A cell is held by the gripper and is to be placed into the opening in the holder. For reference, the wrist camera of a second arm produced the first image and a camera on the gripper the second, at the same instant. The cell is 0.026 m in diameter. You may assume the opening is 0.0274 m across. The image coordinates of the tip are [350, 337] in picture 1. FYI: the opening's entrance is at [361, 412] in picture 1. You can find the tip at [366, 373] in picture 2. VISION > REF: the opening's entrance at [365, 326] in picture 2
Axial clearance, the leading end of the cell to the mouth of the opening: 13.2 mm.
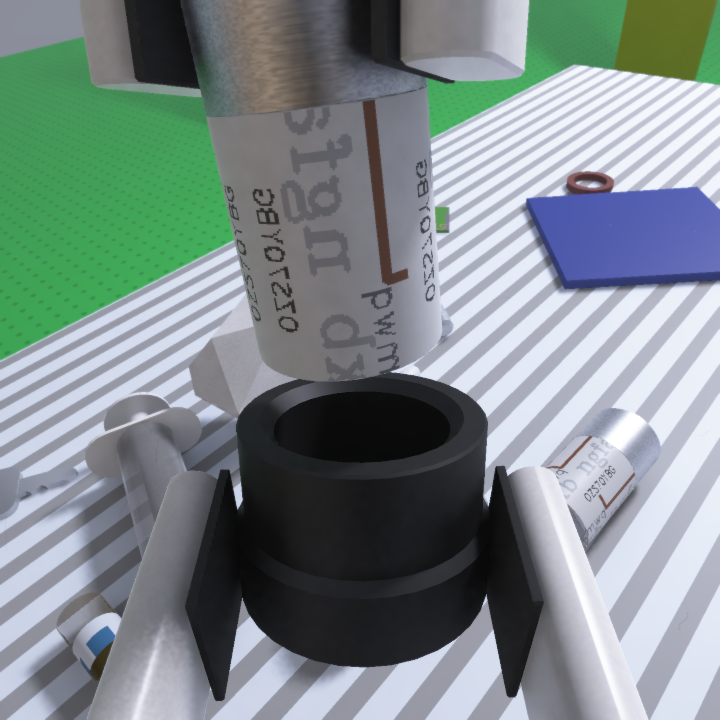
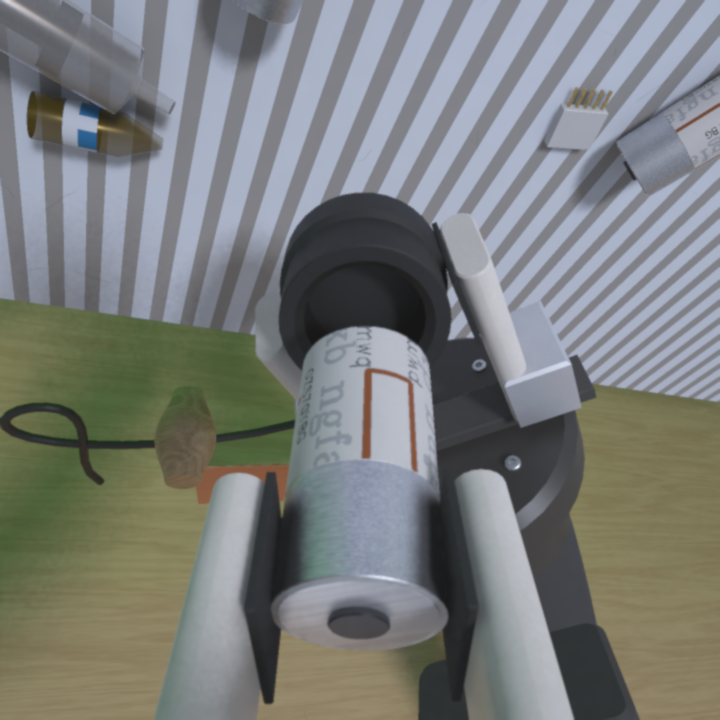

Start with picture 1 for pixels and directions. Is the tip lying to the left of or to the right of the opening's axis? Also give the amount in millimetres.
1.5 mm left

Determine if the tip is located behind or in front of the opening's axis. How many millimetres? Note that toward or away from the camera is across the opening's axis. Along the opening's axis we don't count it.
3.1 mm in front

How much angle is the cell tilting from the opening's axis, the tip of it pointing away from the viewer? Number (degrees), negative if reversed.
8

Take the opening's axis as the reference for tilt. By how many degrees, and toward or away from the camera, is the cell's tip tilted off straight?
8 degrees, away from the camera.

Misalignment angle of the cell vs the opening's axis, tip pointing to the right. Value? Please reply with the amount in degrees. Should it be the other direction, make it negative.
6

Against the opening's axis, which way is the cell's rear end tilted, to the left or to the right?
left
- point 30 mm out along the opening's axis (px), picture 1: [359, 214]
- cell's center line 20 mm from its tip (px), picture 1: [330, 195]
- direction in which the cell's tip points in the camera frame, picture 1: [0.12, 0.88, 0.46]
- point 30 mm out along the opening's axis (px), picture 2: [368, 411]
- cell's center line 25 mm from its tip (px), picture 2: [363, 474]
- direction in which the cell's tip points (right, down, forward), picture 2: [0.03, -0.69, 0.72]
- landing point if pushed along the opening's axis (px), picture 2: [364, 339]
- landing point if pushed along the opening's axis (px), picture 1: [352, 421]

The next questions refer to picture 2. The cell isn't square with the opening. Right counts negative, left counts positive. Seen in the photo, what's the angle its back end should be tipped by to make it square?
-2°

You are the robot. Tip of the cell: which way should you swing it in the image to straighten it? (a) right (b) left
b
